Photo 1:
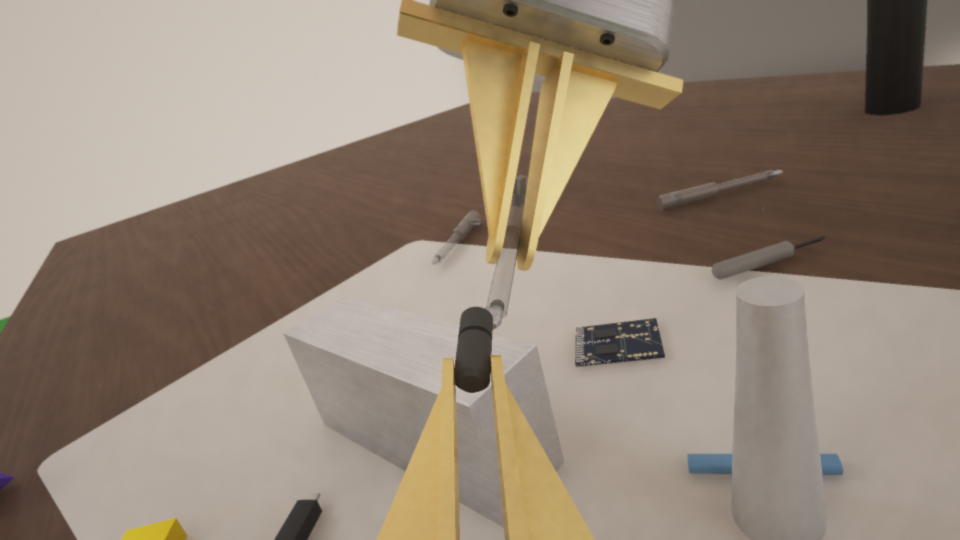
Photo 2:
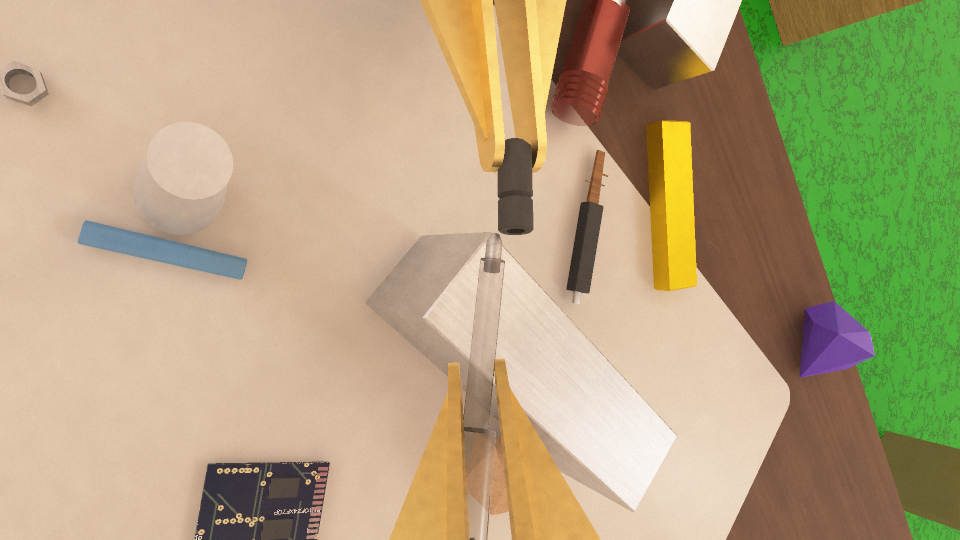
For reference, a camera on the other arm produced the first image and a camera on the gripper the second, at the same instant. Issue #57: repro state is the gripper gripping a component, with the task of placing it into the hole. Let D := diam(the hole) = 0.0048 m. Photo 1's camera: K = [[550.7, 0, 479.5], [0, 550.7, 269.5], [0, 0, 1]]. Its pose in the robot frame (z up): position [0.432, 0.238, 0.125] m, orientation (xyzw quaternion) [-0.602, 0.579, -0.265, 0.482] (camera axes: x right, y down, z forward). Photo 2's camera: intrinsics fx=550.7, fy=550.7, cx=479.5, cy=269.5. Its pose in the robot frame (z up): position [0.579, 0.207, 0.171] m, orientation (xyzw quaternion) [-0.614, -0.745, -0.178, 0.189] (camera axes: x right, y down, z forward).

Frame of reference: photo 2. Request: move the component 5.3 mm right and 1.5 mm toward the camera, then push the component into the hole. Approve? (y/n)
No. Tilt the component's back end 6 degrees right, pivoting on its tip. Then make that move, and push it straight in.
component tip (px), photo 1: [493, 326]
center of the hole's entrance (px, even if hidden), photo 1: [476, 318]
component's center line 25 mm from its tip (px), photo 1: [503, 276]
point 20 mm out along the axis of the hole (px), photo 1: [480, 274]
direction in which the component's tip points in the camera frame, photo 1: [-0.15, 0.55, -0.82]
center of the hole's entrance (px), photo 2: [515, 231]
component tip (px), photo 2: [495, 233]
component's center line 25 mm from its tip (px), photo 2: [485, 330]
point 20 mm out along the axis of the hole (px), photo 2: [517, 309]
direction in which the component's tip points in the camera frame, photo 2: [0.10, -0.98, 0.17]
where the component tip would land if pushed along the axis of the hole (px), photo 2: [495, 232]
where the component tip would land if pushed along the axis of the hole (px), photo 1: [493, 327]

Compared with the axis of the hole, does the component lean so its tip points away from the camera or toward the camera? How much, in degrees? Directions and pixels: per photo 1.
2 degrees toward
